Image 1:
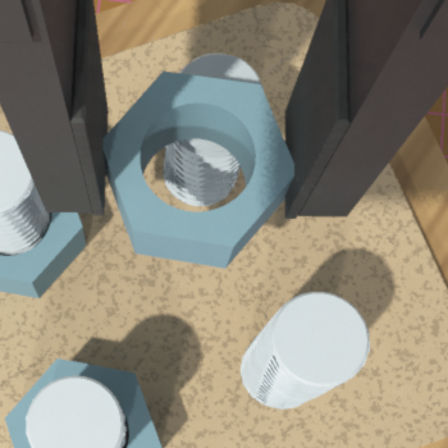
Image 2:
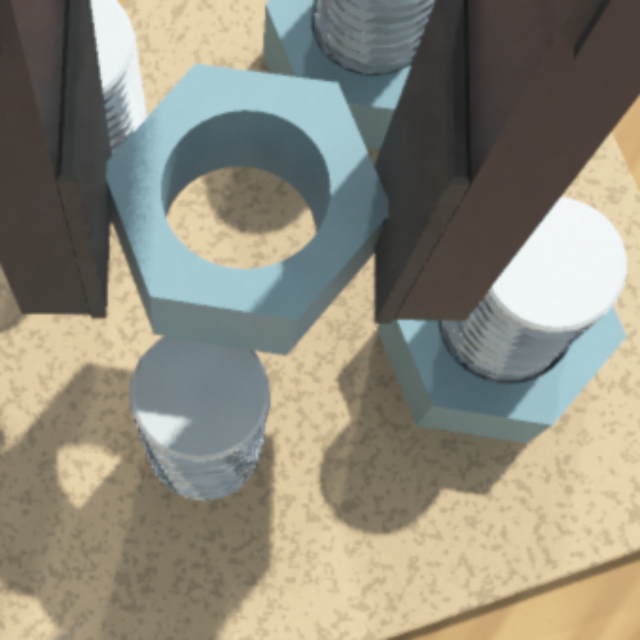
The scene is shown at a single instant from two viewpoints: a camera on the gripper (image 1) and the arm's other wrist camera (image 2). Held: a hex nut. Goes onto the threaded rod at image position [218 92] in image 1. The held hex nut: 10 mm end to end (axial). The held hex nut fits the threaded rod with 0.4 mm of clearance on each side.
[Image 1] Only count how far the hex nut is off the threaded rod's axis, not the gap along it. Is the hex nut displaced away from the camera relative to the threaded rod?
No
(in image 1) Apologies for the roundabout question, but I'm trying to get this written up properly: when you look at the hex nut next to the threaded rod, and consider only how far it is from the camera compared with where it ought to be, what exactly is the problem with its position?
It's too close to the camera
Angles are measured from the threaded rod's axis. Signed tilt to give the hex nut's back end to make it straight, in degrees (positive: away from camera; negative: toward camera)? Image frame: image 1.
+2°
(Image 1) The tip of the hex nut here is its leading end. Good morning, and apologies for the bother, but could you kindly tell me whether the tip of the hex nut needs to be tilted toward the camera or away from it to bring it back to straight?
Toward
